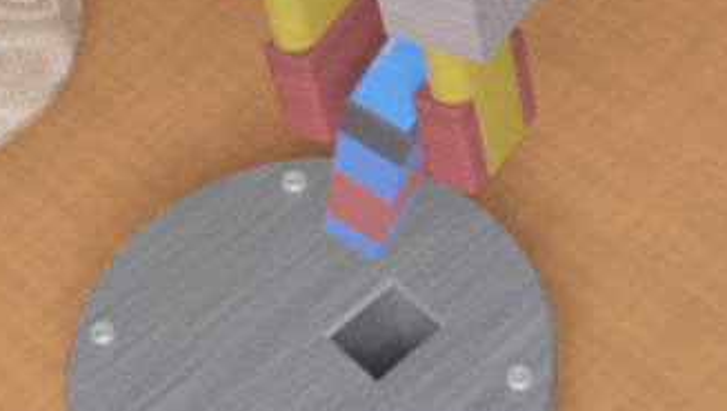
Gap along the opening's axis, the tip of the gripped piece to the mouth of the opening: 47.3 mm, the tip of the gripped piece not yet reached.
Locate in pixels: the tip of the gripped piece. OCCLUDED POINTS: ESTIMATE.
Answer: [369, 214]

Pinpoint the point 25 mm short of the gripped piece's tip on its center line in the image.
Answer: [377, 181]

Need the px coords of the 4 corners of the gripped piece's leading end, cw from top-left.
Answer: [364, 171], [411, 199], [374, 257], [327, 229]

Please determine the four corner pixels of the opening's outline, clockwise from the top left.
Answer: [328, 334], [392, 282], [441, 324], [376, 378]

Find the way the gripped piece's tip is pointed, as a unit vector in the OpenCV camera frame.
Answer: [-0.08, 0.28, 0.96]

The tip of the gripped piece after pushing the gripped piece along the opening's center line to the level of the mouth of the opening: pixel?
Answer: [390, 330]

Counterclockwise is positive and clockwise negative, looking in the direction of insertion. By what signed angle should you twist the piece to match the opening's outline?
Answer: -16°

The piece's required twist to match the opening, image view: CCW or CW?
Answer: CW

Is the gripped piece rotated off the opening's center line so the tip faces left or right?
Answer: left

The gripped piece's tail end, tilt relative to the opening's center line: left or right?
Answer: right

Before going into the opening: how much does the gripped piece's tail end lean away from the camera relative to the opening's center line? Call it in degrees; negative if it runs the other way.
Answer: -20

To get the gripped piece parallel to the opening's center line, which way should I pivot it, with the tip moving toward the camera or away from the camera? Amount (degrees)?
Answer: toward, 20°
